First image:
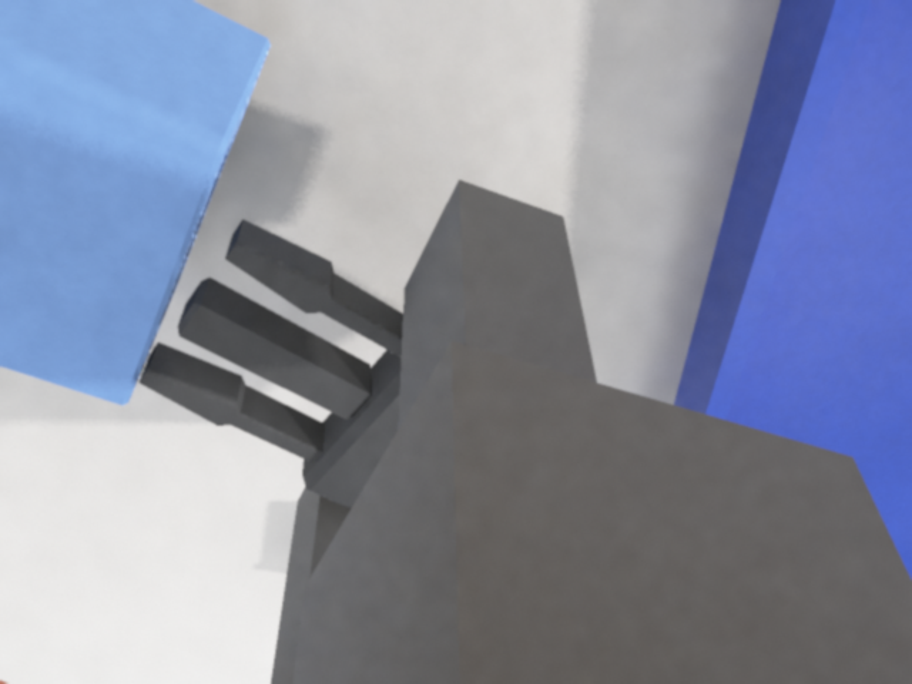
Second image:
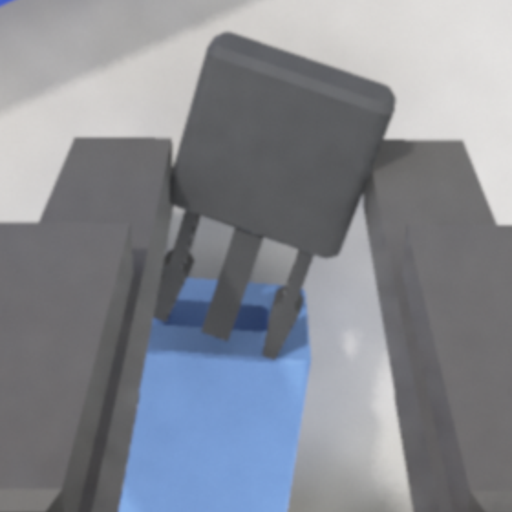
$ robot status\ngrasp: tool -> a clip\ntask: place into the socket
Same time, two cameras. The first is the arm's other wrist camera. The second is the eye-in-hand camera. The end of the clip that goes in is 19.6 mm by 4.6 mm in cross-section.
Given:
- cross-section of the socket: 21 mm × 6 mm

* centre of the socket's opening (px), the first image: (195, 235)
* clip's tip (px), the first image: (189, 303)
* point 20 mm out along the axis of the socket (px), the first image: (397, 317)
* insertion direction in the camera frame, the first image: [-0.88, -0.35, -0.32]
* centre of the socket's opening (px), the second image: (196, 313)
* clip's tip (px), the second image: (217, 329)
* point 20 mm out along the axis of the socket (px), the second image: (207, 194)
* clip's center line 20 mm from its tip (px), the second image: (256, 210)
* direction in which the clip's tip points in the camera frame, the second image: [-0.28, 0.87, 0.41]
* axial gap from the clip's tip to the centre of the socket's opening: 1.7 mm
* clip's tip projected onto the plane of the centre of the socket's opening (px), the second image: (216, 338)
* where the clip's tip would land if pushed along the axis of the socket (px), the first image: (170, 296)

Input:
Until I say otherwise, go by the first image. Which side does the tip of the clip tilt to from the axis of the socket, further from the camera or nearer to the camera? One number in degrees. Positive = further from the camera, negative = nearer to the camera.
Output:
-6.4

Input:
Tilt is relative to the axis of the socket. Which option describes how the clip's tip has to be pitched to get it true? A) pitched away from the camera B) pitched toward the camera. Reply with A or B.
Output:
A

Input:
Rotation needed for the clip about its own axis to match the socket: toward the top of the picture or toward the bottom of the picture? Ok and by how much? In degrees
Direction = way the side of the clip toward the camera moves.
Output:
down, 11.2°

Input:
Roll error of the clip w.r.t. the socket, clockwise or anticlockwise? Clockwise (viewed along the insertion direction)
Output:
clockwise

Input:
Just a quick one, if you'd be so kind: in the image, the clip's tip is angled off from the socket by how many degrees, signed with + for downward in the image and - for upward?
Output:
-7.6°

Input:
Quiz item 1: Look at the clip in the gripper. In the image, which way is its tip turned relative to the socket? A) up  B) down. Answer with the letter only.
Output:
A

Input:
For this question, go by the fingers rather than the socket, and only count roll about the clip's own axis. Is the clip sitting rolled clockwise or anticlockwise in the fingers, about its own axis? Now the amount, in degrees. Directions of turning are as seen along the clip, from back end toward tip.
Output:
clockwise, 10.1°

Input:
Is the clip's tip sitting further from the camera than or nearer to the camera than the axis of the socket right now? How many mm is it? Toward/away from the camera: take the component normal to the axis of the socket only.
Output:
nearer, 1.6 mm

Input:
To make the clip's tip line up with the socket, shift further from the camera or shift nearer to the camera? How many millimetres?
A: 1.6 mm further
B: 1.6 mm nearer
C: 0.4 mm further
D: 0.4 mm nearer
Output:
A

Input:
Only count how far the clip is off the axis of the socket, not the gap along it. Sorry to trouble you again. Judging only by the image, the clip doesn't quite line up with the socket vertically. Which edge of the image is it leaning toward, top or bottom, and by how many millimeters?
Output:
Bottom, 5.8 mm

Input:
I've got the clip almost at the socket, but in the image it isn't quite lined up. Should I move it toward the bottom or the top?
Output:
top

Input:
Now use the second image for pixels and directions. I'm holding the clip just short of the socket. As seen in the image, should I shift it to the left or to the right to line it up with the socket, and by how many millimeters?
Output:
To the left, 3.2 mm

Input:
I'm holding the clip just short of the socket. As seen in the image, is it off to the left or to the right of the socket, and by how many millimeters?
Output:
To the right, 3.2 mm
